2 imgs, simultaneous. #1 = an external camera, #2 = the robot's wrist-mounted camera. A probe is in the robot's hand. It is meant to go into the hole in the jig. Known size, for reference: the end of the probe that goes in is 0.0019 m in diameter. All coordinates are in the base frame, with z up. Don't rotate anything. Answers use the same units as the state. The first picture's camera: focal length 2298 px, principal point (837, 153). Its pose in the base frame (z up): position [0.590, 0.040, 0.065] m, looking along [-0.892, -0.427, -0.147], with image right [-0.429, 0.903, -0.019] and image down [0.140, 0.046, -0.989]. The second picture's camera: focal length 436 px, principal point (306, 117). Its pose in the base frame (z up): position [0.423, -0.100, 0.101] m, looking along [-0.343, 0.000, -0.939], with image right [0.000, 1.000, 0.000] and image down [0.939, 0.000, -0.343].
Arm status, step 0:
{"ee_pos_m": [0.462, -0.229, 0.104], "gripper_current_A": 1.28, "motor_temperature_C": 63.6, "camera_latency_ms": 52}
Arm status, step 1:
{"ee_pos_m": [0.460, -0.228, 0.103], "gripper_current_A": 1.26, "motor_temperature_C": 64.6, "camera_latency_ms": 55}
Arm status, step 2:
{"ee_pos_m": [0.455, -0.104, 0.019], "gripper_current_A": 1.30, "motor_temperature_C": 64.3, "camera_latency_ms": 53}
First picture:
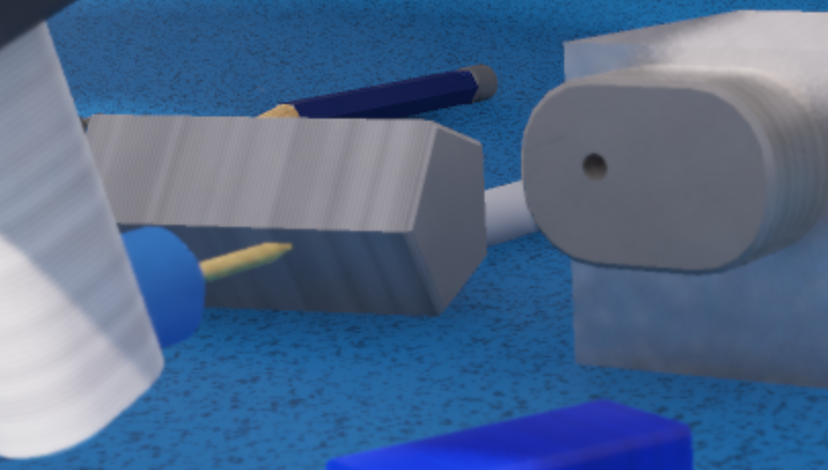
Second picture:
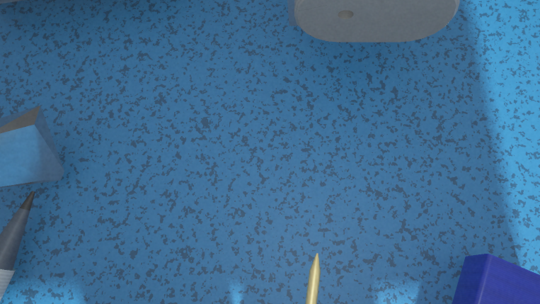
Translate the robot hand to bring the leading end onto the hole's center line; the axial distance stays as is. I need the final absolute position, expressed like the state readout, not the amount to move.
[0.455, -0.098, 0.020]
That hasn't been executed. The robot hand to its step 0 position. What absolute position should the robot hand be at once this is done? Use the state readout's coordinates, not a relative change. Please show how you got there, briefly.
Now at [0.455, -0.104, 0.019]
Move by [0.007, -0.125, 0.085]
x: 0.455 + 0.007 = 0.462
y: -0.104 - 0.125 = -0.229
z: 0.019 + 0.085 = 0.104
Answer: [0.462, -0.229, 0.104]
